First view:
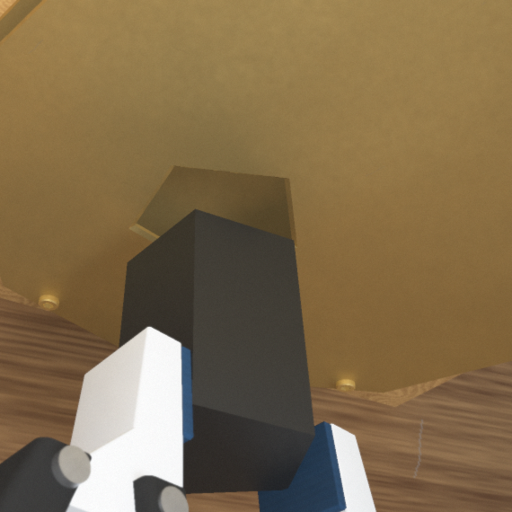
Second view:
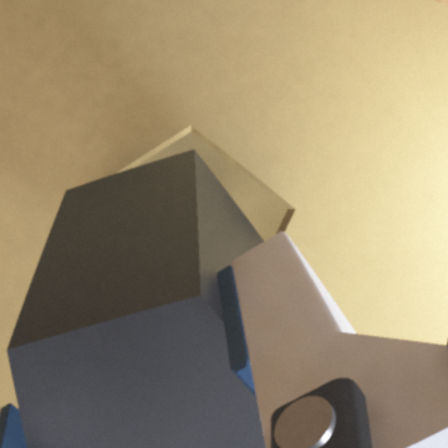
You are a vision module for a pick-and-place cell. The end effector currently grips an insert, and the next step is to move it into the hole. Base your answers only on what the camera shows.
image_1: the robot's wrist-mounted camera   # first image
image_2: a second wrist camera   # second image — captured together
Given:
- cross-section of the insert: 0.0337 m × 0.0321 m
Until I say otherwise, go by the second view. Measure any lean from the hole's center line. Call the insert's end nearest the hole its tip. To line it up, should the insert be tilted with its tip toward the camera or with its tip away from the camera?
Tilt it 1.8° with its tip away from the camera.
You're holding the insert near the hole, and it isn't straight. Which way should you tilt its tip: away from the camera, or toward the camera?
away
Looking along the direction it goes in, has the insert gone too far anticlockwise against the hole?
No
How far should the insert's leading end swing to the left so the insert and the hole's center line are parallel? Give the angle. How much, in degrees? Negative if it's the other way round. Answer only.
-6.7
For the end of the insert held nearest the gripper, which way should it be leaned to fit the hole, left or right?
left
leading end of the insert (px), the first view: (213, 269)
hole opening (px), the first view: (217, 221)
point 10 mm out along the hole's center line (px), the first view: (215, 260)
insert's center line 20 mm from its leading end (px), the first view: (213, 350)
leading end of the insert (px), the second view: (159, 247)
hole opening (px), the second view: (187, 231)
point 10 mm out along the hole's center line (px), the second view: (181, 256)
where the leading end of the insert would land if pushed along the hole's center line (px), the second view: (167, 224)
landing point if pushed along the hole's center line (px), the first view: (214, 231)
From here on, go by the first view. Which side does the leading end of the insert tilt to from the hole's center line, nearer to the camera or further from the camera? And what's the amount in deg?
6.6° further
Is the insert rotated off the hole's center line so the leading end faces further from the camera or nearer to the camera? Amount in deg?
6.6° further
